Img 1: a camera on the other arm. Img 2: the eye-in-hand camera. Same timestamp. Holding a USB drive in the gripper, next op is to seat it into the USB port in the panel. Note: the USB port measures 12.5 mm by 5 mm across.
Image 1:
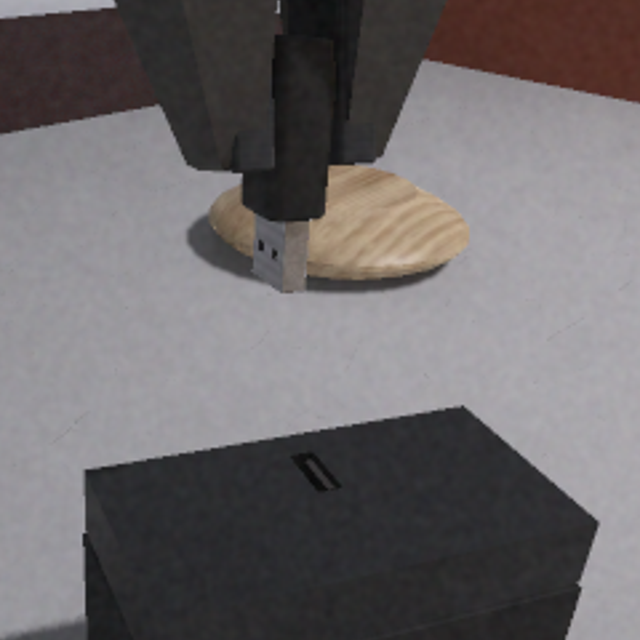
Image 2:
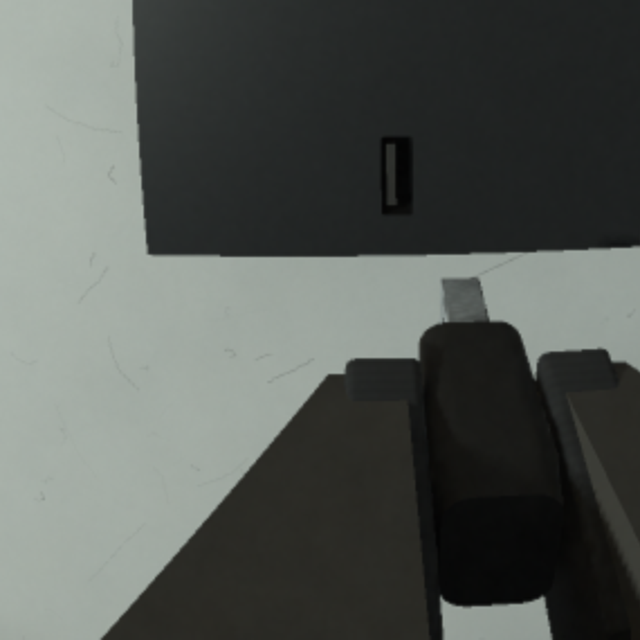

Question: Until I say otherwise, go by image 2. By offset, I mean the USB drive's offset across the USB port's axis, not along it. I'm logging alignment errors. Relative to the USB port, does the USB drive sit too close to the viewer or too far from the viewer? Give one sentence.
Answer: It sits too far from the viewer.
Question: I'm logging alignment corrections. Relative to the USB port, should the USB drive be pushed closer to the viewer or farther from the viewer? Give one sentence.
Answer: It should be pushed closer to the viewer.
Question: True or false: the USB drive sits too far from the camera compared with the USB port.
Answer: True
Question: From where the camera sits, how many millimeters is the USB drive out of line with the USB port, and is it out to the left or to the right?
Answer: 4.2 mm, to the right
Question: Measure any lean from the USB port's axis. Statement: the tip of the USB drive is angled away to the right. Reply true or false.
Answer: true
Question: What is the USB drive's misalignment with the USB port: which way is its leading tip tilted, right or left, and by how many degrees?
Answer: Right, 2 degrees
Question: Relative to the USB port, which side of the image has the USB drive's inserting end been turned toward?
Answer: Right
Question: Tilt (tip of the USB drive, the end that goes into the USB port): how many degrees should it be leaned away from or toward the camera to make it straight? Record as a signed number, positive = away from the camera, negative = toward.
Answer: 5°
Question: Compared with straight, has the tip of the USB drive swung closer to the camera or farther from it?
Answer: closer
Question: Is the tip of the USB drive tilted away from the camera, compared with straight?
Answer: No
